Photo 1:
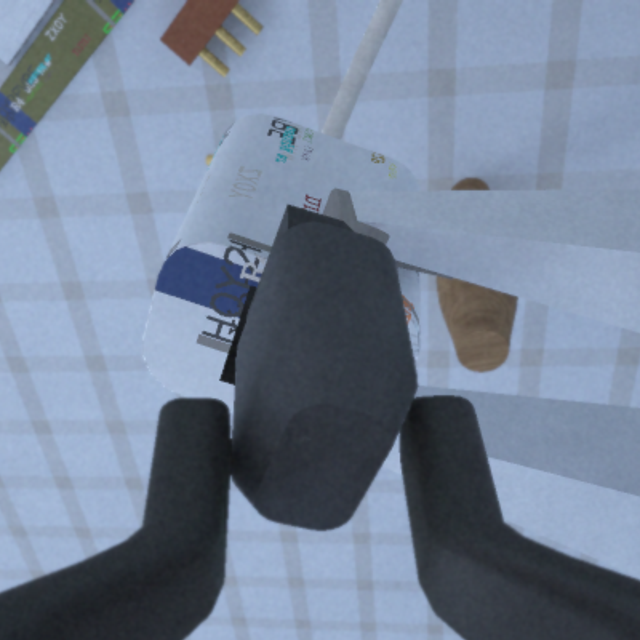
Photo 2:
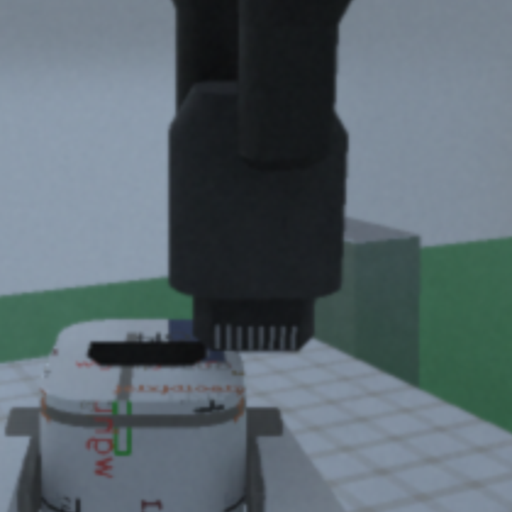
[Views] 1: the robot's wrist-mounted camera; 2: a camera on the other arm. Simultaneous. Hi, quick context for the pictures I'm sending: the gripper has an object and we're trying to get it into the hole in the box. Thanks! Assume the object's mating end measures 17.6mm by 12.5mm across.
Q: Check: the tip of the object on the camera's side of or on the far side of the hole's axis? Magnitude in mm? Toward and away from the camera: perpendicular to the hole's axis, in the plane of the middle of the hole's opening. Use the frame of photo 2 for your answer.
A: Camera's side, 0.2 mm

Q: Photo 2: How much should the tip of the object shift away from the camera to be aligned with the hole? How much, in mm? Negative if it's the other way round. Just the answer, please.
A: 0.2

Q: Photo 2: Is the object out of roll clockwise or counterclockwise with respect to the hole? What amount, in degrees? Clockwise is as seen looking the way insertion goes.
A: Clockwise, 1°

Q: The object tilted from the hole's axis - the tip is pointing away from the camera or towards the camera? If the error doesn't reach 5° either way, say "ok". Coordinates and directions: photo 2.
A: Away
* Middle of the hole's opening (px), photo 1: (275, 348)
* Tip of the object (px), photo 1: (310, 274)
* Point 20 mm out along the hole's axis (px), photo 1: (255, 437)
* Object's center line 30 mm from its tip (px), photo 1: (319, 428)
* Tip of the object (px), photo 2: (252, 334)
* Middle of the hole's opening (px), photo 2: (147, 353)
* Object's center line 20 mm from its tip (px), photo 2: (255, 203)
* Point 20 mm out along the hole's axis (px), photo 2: (147, 220)
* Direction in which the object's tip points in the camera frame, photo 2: [0.00, 0.97, 0.24]
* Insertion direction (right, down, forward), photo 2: [0.00, 0.99, 0.11]
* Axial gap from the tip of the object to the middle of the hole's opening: 3.1 mm
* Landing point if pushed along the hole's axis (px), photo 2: (252, 355)
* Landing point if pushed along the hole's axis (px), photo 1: (313, 262)

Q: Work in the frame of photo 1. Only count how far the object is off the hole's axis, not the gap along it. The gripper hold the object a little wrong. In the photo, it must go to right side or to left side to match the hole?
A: Left side

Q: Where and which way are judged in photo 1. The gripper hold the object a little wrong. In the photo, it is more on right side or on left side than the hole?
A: Right side
